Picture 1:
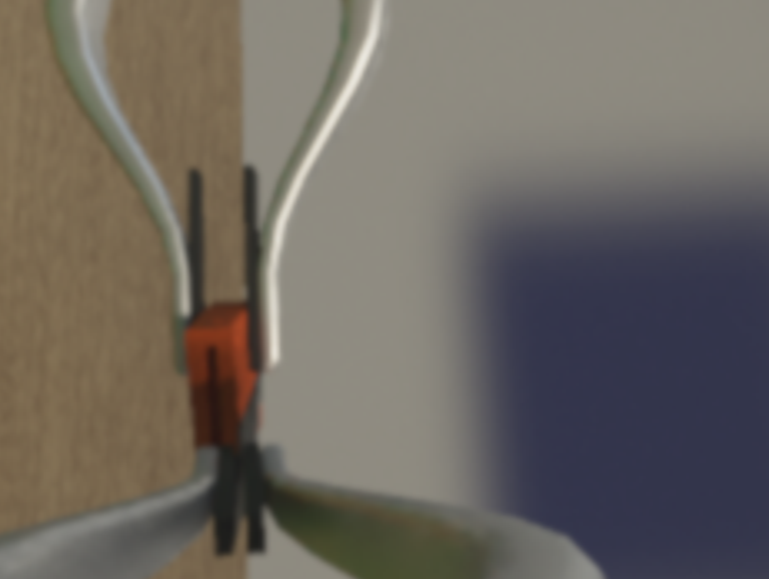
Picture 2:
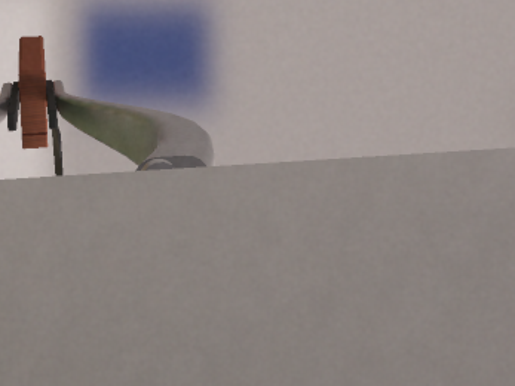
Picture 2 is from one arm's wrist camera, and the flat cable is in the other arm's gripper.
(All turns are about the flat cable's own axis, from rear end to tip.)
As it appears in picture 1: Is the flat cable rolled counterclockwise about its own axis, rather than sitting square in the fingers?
No
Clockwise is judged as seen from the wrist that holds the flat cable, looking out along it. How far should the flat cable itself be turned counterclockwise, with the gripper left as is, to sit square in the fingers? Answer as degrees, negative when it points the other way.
6
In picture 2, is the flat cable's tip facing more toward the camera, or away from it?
Toward
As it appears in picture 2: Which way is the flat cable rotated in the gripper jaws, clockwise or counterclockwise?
Counterclockwise
